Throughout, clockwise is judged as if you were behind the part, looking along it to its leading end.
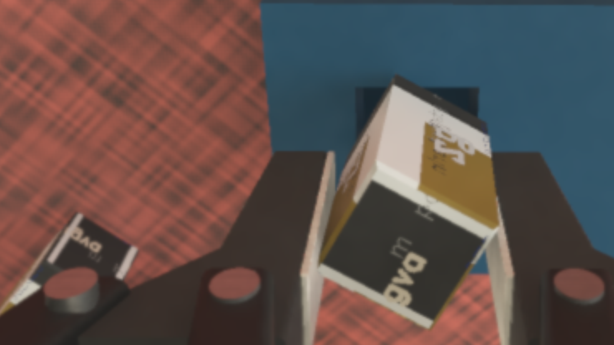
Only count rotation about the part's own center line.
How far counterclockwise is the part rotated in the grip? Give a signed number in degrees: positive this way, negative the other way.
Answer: -29

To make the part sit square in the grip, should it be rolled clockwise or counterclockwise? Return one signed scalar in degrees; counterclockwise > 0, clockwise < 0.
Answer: +29
